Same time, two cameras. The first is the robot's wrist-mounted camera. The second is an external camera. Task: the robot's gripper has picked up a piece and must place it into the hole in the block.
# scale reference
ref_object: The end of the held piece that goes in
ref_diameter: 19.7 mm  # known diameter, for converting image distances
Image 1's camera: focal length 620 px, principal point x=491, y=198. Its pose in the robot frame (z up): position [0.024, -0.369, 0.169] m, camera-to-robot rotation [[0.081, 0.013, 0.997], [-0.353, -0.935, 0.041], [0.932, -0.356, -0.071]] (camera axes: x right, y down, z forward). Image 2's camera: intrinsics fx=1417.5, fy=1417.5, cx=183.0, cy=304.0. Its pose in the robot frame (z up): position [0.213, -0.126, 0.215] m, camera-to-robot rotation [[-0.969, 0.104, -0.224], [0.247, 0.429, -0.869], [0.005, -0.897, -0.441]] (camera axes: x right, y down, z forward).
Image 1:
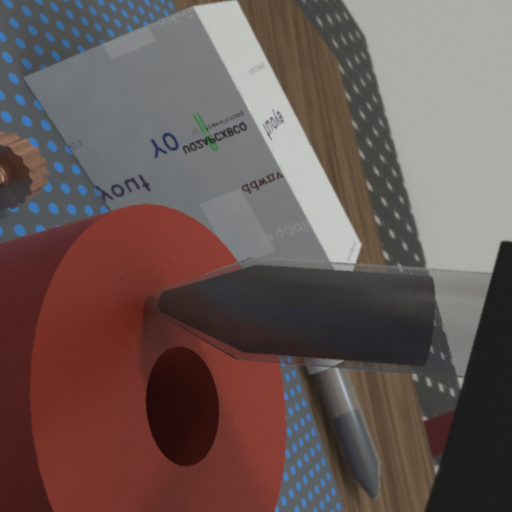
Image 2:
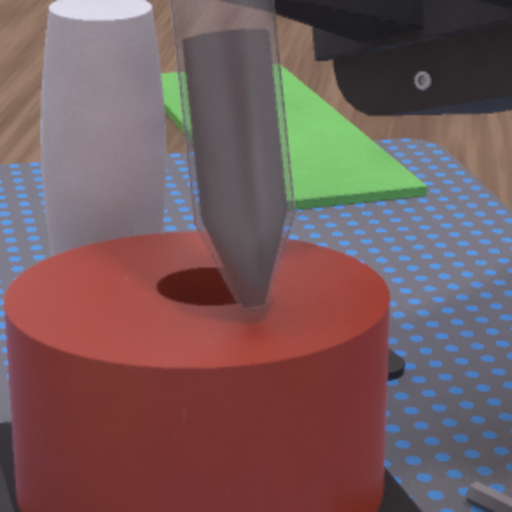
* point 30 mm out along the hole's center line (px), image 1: x=328, y=366
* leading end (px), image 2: x=254, y=310
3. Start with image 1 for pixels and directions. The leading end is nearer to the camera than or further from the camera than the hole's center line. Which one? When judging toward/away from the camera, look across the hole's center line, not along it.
nearer
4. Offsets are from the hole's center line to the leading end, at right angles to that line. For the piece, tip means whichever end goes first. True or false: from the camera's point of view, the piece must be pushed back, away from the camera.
True
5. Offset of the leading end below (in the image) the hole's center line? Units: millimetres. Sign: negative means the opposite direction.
-20.7
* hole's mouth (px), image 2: x=212, y=285
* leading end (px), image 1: x=160, y=301
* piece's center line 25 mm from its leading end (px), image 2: x=240, y=180
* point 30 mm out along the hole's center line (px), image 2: x=210, y=143
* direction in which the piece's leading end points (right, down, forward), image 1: [-1.00, -0.06, 0.07]
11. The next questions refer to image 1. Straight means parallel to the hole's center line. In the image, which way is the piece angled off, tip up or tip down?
Tip up
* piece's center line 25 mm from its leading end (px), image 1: x=285, y=310
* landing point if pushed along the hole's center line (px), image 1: x=150, y=304
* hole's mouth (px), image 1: x=185, y=404
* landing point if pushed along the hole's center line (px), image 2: x=254, y=320
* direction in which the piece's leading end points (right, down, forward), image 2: [0.11, 0.99, 0.05]
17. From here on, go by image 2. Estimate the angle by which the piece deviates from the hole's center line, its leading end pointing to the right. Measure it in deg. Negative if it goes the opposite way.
5.7
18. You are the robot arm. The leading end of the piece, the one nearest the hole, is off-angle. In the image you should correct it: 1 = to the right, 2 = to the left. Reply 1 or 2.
2
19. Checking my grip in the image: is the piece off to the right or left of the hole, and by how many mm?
Right, 8.4 mm
